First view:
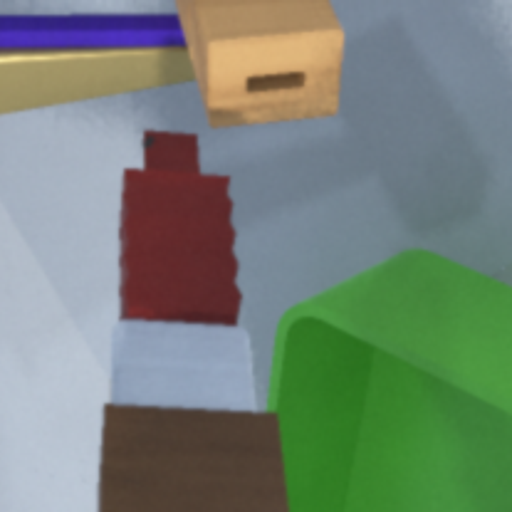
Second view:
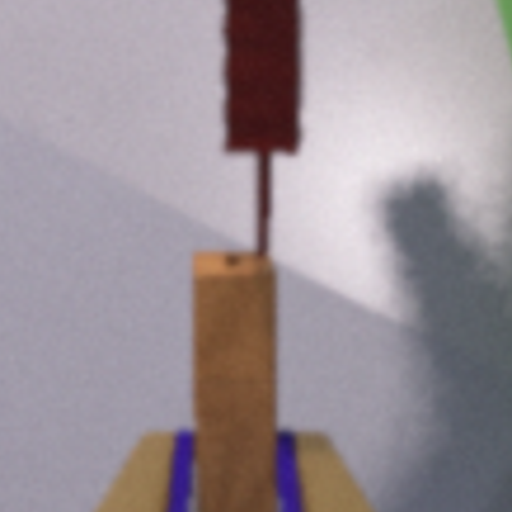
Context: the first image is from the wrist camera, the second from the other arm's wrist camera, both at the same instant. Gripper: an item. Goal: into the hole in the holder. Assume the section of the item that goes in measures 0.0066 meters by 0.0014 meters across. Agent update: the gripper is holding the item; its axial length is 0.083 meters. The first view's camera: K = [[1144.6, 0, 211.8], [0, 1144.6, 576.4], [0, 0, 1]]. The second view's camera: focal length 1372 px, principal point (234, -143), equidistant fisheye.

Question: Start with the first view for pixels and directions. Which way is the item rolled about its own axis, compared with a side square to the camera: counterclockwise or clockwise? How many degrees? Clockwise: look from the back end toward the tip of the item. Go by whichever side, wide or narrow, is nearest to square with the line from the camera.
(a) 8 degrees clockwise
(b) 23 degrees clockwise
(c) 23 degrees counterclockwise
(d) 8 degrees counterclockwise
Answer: a
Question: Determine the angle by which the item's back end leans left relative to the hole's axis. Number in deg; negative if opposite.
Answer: 6
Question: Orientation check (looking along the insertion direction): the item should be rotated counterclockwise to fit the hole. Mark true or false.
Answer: True
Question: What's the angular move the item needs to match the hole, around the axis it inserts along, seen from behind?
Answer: 8 degrees counterclockwise
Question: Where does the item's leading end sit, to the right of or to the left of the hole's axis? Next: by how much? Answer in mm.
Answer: 14 mm left
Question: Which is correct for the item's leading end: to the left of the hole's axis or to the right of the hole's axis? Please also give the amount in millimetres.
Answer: 14 mm left
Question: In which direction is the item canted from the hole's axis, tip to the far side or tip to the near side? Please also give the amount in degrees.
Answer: 2 degrees to the far side
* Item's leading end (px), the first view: (170, 136)
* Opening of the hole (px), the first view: (275, 81)
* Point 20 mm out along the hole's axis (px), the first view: (309, 179)
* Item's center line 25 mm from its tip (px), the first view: (176, 269)
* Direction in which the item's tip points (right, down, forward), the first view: [-0.05, -0.80, 0.59]
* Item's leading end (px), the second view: (263, 251)
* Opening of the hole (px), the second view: (233, 261)
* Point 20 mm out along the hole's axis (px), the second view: (232, 117)
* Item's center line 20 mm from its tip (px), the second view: (264, 97)
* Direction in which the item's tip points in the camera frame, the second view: [0.00, 1.00, 0.00]
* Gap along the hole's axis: 4 mm
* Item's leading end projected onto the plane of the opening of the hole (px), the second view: (263, 280)
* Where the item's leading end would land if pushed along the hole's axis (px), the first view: (166, 119)
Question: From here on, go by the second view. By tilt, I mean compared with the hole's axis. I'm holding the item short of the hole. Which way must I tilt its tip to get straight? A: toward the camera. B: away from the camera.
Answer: A
